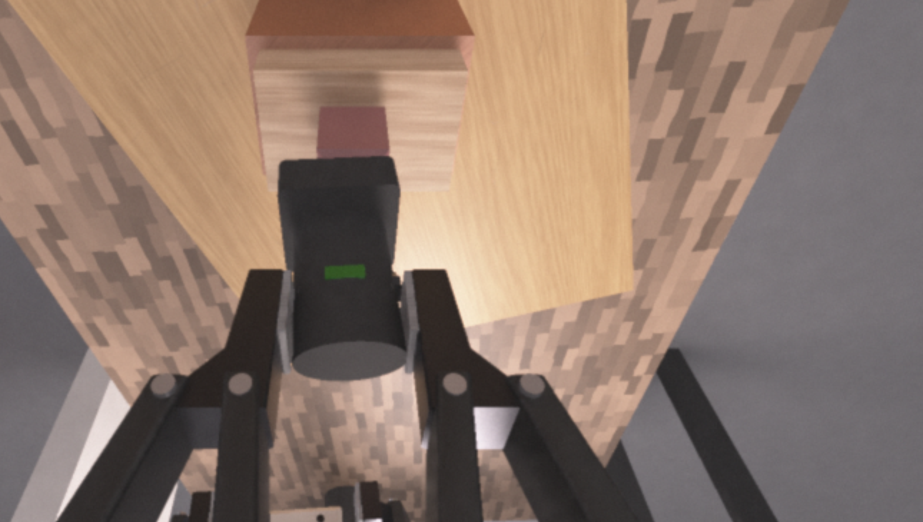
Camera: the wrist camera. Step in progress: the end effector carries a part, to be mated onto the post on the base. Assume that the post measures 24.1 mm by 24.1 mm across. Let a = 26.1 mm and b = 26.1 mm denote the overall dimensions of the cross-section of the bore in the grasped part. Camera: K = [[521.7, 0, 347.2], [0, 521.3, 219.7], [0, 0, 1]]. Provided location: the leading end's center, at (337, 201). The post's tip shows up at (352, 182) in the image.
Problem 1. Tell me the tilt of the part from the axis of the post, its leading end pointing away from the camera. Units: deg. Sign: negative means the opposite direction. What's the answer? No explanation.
-2
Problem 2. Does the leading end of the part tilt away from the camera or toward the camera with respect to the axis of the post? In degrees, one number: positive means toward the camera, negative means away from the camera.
2
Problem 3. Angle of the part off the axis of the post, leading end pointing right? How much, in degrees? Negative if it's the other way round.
-4
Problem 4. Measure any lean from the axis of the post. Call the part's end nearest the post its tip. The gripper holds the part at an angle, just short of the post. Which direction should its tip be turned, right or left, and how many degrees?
Right, 4 degrees
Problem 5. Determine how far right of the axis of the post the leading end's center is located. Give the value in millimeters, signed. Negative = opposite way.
-5
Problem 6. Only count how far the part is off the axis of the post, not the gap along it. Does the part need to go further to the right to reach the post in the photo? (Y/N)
Y
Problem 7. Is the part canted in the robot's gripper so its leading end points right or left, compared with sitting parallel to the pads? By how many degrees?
left, 4°
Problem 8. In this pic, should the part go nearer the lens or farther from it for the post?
Farther
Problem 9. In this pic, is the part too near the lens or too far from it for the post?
Too near
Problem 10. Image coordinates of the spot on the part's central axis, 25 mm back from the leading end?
(342, 259)
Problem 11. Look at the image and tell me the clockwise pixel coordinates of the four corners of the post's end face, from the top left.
(322, 157), (383, 157), (381, 204), (324, 204)
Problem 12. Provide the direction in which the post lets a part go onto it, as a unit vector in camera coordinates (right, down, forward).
[0.00, -0.65, 0.76]
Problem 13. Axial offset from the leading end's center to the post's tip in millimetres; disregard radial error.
15 mm
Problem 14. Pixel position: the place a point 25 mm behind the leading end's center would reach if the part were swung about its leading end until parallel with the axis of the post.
(336, 257)
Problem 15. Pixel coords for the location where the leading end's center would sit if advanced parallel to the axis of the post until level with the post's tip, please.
(338, 173)
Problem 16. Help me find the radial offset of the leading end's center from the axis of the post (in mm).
6 mm
